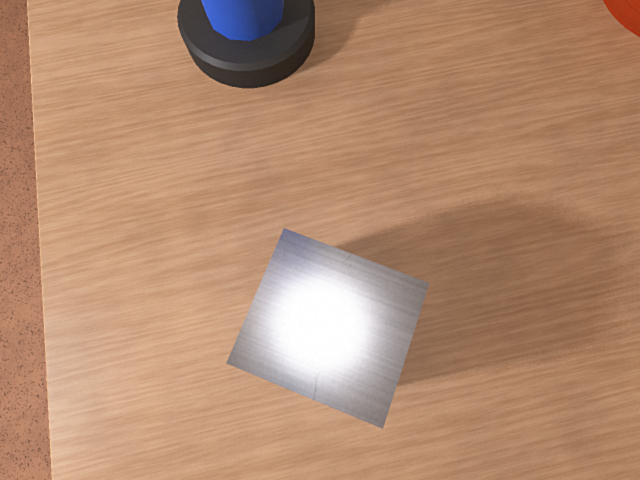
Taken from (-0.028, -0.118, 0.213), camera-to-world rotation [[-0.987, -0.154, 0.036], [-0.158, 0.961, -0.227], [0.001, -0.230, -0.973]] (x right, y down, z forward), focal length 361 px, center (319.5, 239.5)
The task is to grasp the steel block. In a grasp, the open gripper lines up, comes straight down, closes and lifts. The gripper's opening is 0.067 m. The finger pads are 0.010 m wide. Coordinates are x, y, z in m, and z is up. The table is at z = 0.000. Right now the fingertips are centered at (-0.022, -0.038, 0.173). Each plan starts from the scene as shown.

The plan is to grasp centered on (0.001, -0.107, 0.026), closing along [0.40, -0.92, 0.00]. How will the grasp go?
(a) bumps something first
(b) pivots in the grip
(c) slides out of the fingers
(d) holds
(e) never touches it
c

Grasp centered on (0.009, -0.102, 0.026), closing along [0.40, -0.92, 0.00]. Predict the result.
It slips out as the fingers close.
